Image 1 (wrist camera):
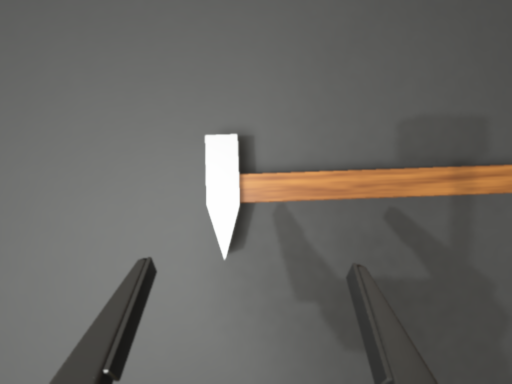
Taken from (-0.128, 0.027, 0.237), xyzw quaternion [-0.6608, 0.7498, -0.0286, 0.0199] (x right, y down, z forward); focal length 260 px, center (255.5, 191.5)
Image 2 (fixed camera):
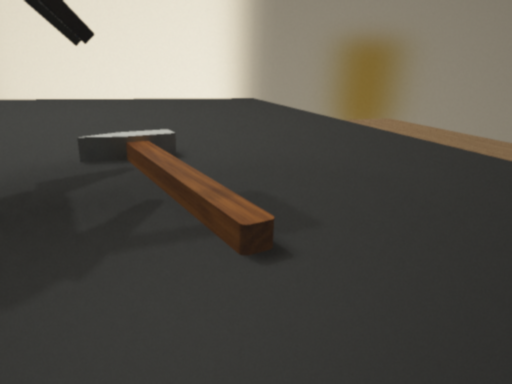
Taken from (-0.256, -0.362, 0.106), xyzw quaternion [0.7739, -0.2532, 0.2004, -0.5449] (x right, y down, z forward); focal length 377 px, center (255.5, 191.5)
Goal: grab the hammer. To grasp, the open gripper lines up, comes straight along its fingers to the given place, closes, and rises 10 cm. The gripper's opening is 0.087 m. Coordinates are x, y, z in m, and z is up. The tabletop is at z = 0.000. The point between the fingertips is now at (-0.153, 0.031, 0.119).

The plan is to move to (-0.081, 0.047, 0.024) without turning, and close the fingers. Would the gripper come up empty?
No
